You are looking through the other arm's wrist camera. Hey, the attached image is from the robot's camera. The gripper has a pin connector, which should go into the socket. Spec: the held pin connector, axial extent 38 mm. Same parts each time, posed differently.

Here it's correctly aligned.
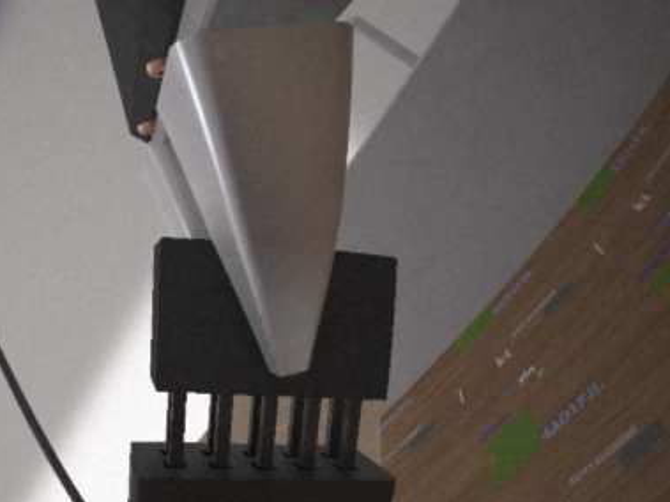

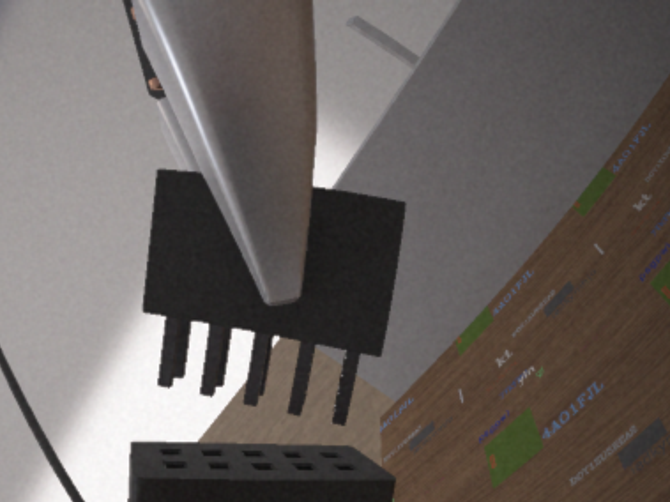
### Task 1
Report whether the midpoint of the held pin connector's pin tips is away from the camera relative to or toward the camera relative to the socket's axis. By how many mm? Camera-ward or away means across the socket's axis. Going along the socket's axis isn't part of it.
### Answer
1.0 mm away

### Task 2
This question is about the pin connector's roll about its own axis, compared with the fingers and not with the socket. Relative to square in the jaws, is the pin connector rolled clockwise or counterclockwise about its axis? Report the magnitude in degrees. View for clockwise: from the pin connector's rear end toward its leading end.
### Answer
14° clockwise
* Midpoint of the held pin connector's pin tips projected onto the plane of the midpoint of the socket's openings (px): [249, 457]

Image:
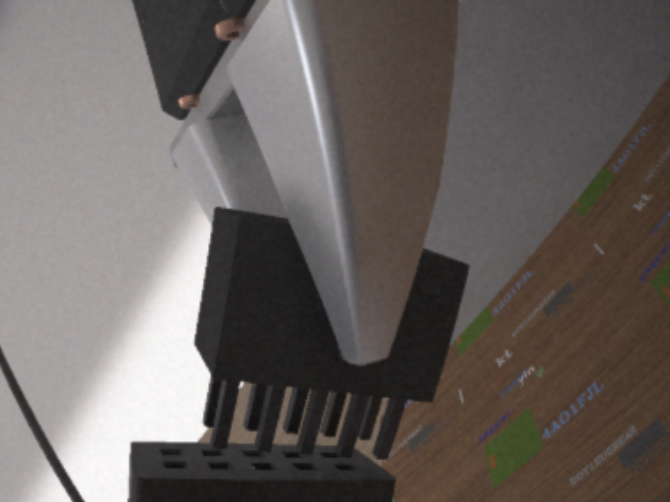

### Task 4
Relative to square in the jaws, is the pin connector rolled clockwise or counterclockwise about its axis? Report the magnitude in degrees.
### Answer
2° counterclockwise
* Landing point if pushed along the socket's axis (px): [294, 462]

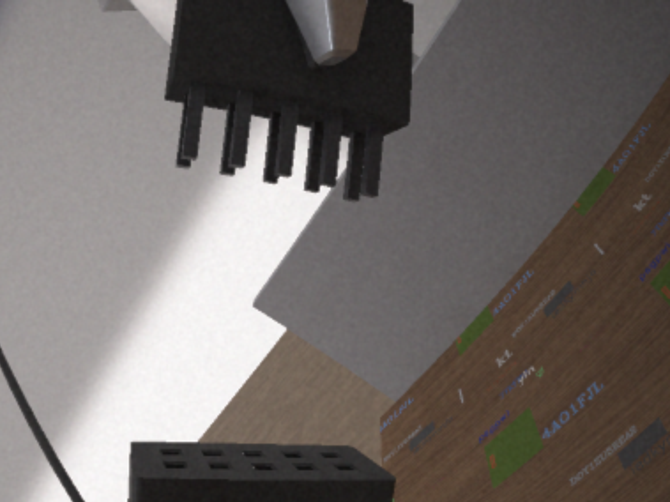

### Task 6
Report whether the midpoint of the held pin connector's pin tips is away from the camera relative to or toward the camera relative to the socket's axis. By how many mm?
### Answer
2.4 mm toward

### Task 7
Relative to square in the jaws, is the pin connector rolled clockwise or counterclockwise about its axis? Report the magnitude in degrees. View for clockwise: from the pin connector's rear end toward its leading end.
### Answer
16° clockwise
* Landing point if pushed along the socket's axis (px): [260, 463]

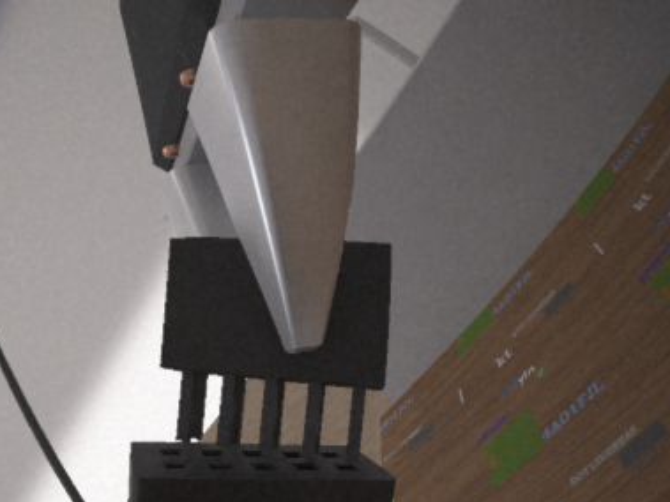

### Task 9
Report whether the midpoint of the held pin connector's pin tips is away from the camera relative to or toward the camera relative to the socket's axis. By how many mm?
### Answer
2.9 mm away

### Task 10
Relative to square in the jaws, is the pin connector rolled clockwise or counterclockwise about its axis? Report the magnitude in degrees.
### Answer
25° clockwise
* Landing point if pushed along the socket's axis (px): [268, 456]

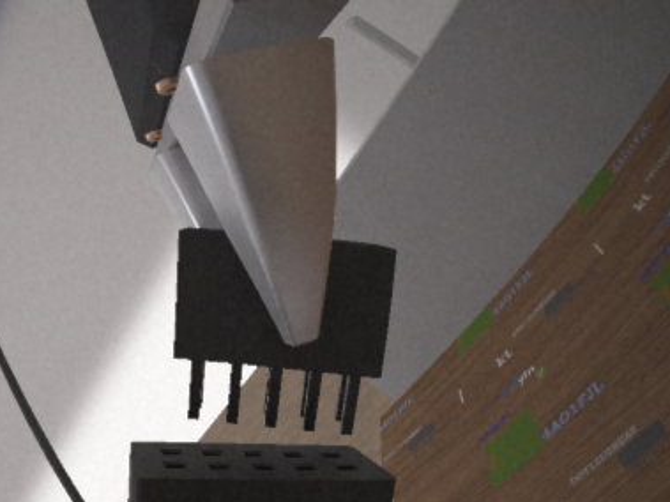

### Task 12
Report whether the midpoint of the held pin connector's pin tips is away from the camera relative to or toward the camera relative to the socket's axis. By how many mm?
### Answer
17.4 mm away

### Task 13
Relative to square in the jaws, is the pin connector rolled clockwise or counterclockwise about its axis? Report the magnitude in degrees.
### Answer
12° clockwise
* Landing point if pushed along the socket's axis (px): [267, 438]

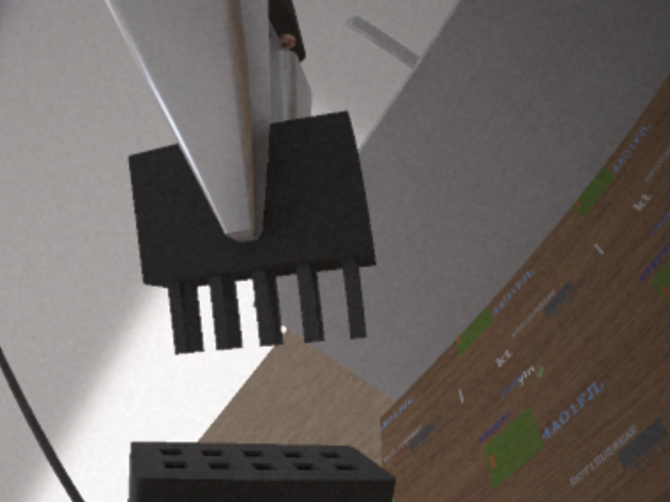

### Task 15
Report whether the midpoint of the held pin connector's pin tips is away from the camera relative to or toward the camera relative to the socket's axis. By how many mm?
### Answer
2.1 mm away

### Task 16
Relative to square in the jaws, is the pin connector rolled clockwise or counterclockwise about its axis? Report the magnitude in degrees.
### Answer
0°
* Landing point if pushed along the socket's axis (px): [263, 457]

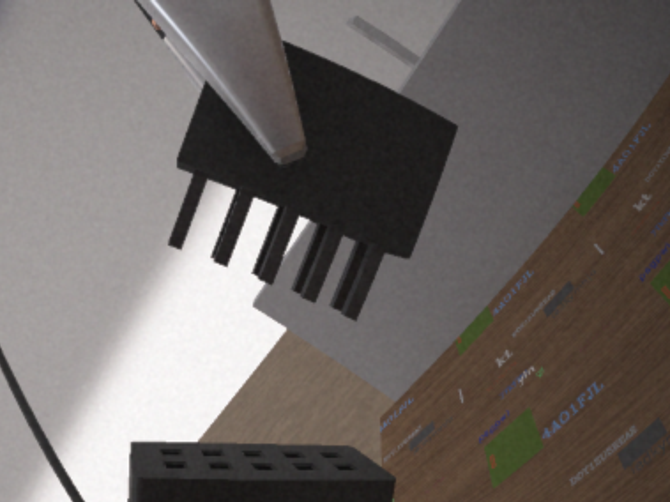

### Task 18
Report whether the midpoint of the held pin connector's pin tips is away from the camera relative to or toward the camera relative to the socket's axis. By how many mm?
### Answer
2.4 mm toward

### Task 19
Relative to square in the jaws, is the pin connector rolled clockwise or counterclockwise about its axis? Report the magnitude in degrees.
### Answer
18° counterclockwise
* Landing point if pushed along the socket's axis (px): [248, 462]
